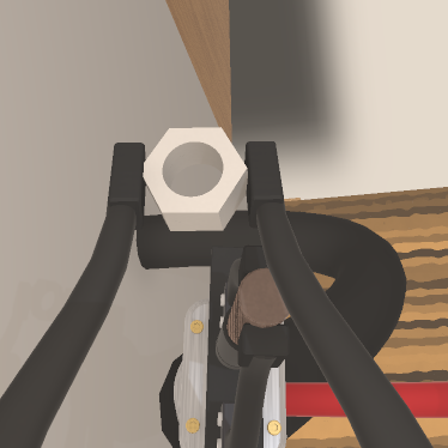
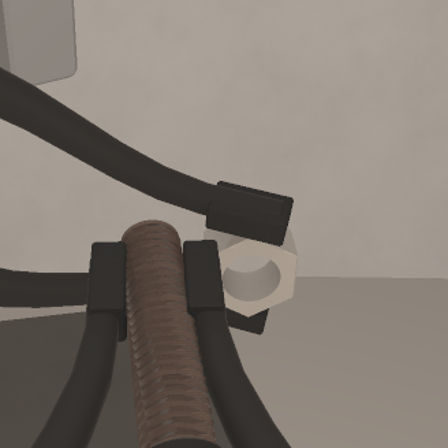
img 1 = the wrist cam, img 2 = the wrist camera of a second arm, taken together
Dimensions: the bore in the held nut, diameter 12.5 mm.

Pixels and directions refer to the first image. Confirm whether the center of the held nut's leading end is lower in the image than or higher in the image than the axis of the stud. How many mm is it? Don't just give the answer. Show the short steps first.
Leading end at (198, 189), stud at (266, 295)
Gap along the axis ≈ 1.8 mm
Pushed straight on, it lands at (198, 192)
Its miss has a component of 102.4 px up in the image
Scale that way ≈ 4.61 px/mm
Offset = 102.4 / 4.61 = 22.2 mm
Answer: higher, 22.2 mm
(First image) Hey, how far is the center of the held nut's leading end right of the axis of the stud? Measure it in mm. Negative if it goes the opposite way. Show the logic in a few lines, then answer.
Leading end at (198, 189), stud at (266, 295)
Gap along the axis ≈ 1.8 mm
Pushed straight on, it lands at (198, 192)
Its miss has a component of 67.4 px left
Scale that way ≈ 4.68 px/mm
Offset = 67.4 / 4.68 = 14.4 mm
Answer: -14.4
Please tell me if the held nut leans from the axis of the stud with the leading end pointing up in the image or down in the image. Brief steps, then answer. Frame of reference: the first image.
Leading end at (198, 189)
10 mm back along its center line: (192, 169)
If it were straight, that would be at (199, 173)
The difference has a component of 4.5 px up in the image
At about 4.6 px/mm, that's 4.5 / 4.6 = 1.0 mm
Its back end leans asin(1.0 / 10) = 6° that way, so its leading end points down in the image
Answer: down
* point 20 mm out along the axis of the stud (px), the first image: (278, 275)
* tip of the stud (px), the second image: (150, 240)
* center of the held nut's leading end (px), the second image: (251, 278)
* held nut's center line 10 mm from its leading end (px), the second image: (246, 251)
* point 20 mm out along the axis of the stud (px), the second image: (141, 177)
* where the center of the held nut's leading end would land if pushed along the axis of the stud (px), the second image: (253, 284)
